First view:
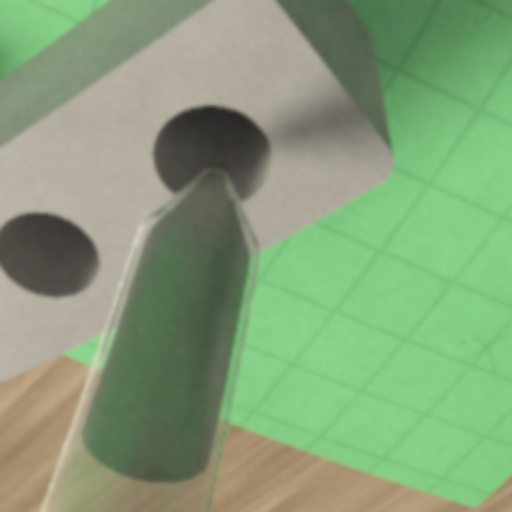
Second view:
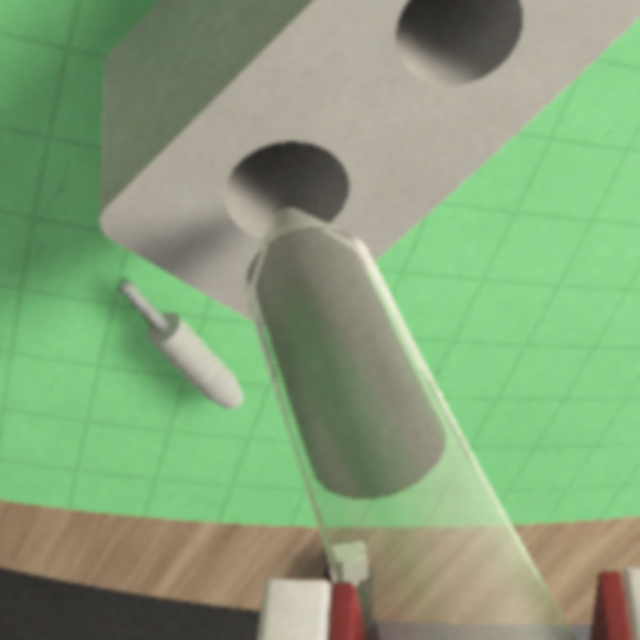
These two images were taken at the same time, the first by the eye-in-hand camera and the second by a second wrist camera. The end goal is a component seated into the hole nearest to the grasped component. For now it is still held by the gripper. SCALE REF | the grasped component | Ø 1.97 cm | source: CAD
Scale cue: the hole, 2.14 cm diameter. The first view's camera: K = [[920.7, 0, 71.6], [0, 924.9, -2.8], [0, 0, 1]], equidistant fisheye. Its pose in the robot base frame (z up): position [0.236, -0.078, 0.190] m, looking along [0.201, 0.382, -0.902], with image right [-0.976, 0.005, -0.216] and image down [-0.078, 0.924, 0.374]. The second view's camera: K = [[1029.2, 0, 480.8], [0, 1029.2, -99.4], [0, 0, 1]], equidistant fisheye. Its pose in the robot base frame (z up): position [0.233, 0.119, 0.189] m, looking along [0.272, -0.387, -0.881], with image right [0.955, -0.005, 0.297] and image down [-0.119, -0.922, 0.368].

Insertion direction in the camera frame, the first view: [0.22, -0.37, 0.90]
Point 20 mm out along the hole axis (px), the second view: (306, 270)
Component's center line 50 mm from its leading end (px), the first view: (154, 416)
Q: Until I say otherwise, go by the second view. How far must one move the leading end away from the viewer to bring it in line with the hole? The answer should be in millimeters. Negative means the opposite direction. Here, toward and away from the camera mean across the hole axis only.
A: 0
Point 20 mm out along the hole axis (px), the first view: (201, 224)
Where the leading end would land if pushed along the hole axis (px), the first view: (218, 157)
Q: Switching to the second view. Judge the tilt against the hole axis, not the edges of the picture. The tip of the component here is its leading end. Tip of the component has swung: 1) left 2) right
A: 1
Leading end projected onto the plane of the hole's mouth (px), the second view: (281, 194)
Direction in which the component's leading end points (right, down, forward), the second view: [-0.35, -0.25, 0.90]
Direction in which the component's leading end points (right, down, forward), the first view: [0.27, -0.48, 0.84]
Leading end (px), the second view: (287, 220)
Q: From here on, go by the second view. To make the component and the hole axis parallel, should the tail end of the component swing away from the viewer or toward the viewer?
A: Away
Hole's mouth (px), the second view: (287, 192)
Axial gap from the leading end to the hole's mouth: 7 mm
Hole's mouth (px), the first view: (212, 158)
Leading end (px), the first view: (215, 179)
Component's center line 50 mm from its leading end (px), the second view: (367, 425)
